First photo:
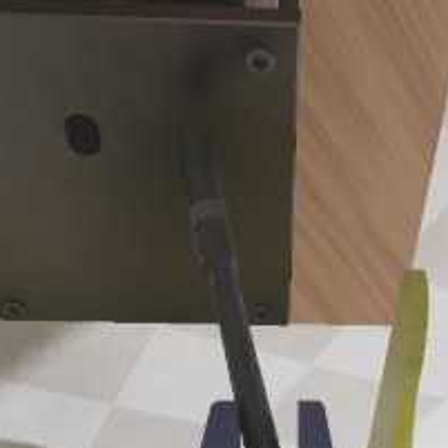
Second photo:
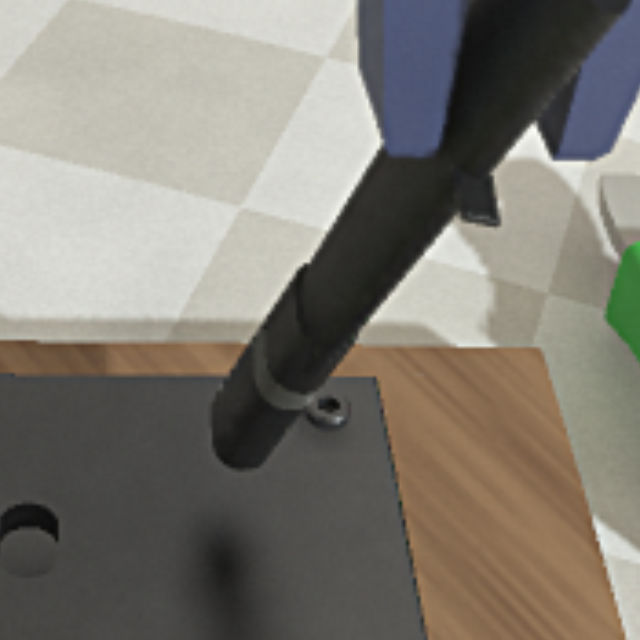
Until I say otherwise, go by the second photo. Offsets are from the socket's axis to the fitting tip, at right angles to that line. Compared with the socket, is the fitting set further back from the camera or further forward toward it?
Further back
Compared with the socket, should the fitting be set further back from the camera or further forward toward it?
Further forward
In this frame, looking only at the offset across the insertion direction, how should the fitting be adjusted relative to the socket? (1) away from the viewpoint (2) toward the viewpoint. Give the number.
2
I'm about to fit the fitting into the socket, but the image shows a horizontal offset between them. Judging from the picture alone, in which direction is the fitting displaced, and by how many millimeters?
Right, 17.0 mm.
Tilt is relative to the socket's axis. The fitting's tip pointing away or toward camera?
away
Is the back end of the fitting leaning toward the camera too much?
Yes
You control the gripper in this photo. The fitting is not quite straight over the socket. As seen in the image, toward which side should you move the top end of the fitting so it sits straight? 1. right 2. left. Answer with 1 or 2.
2
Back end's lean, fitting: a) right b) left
a
